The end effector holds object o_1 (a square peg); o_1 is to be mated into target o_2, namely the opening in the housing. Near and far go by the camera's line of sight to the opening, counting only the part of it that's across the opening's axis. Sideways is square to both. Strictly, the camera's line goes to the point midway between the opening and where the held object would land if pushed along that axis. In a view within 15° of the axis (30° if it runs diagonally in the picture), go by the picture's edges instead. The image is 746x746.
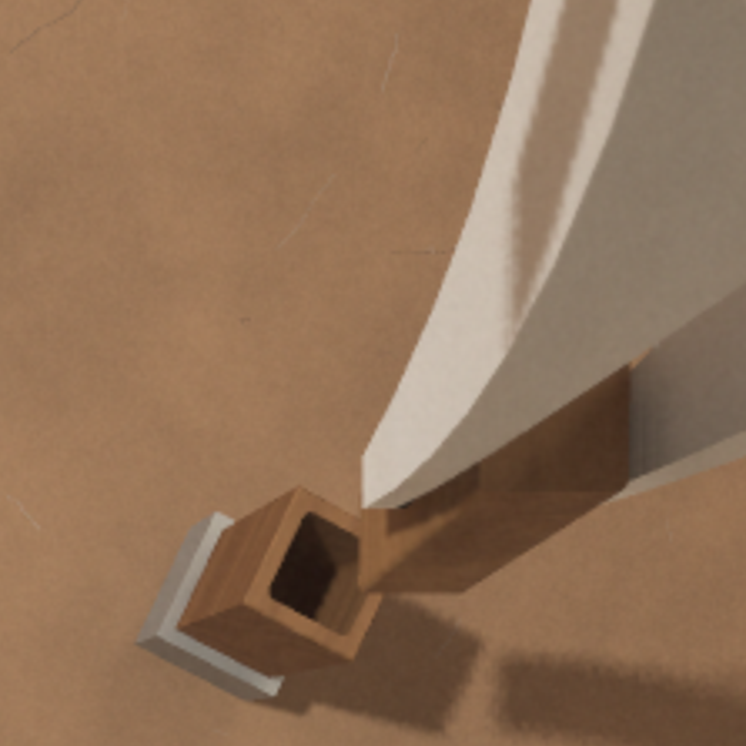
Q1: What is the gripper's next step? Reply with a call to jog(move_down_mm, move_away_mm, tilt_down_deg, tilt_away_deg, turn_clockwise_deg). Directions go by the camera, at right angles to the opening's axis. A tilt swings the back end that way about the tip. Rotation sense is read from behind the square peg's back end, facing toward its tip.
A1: jog(0.2, 0.1, 8, 8, 25)
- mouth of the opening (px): (327, 574)
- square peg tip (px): (413, 540)
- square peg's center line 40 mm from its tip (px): (519, 449)
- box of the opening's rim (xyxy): [265, 508, 387, 638]
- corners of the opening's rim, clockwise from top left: (306, 508), (387, 553), (346, 638), (265, 595)
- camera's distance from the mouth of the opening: 22.6 cm
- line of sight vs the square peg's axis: 21°
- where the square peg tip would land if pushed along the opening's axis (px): (325, 573)
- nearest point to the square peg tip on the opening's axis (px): (414, 541)
